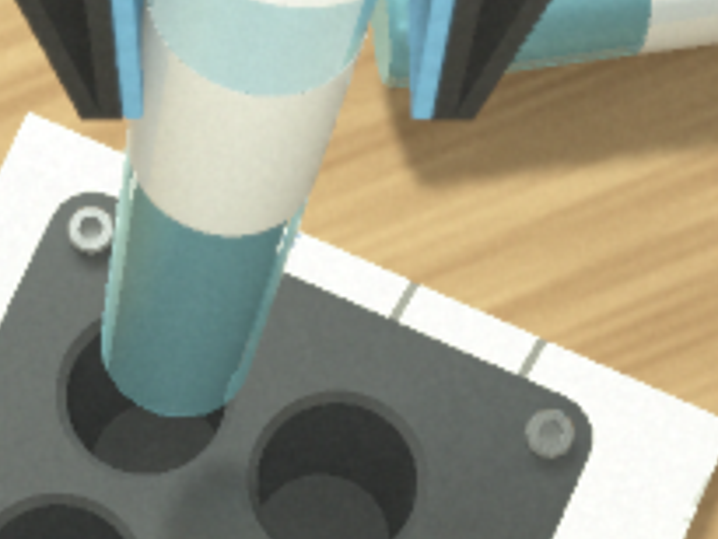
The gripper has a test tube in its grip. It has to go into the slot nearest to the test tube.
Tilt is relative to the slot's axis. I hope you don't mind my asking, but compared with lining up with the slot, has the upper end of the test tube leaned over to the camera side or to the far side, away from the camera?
Far side

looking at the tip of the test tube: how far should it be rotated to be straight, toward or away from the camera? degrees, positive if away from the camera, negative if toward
+6.2°

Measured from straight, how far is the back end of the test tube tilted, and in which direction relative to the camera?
6.2°, away from the camera

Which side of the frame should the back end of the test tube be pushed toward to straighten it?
Left

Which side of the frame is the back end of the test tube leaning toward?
Right

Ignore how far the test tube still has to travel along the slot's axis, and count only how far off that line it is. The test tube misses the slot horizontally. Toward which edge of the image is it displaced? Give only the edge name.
right

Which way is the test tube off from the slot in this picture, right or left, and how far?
Right, 4.1 mm

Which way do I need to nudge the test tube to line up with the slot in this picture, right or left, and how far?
Left, 4.1 mm

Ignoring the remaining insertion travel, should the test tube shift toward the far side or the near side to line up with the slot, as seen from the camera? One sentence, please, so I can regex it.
It should shift toward the far side.

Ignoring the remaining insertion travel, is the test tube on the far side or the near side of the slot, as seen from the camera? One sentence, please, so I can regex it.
It is on the near side.

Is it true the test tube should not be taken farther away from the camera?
No
